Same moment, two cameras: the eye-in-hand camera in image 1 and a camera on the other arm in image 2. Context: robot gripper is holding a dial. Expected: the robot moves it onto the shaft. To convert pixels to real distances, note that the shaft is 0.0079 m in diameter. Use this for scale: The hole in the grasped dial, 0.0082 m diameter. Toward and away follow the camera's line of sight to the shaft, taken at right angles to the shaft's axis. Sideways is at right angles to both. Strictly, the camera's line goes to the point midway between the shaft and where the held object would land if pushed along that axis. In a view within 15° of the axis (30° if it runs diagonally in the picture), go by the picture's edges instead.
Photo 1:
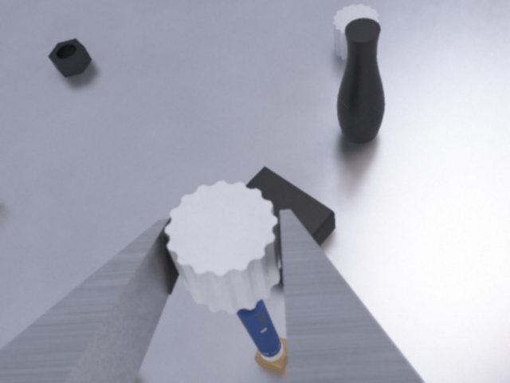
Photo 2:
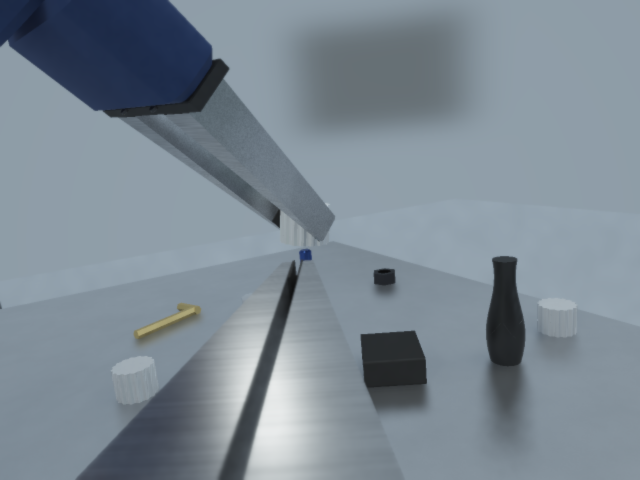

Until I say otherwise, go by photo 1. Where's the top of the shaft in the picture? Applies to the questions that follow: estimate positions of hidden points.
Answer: (232, 272)
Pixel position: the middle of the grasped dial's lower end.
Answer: (232, 267)
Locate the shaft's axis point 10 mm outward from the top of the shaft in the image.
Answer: (225, 260)
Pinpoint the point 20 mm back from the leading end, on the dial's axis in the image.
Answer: (222, 232)
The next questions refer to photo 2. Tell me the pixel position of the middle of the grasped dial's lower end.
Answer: (304, 241)
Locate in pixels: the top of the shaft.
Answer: (304, 249)
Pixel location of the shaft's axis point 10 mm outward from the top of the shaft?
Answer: (303, 234)
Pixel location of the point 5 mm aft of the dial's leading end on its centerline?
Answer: (304, 233)
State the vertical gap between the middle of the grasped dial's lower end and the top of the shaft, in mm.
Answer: 5.7 mm
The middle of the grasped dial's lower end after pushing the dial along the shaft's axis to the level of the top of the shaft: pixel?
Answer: (305, 250)
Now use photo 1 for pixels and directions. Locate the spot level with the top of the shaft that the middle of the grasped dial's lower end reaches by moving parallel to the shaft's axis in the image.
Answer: (235, 274)
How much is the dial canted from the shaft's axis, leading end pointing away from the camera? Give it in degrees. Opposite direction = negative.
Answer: -3.3
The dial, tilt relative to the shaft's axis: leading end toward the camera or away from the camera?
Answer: toward
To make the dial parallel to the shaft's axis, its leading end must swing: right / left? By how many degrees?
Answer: right, 6.1°
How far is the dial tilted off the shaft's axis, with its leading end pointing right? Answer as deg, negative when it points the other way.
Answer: -6.1
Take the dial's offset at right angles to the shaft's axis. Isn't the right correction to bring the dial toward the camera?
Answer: No
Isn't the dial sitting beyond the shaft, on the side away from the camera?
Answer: No
